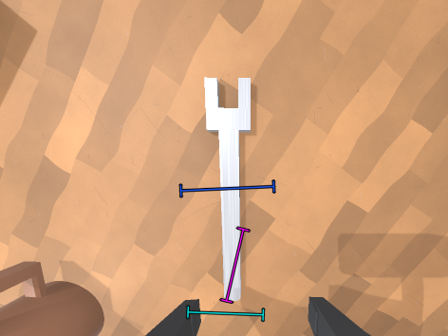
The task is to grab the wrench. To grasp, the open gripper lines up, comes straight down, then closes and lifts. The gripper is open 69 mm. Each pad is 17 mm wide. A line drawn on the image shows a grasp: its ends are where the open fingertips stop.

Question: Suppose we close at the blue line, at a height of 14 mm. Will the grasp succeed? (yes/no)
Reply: no
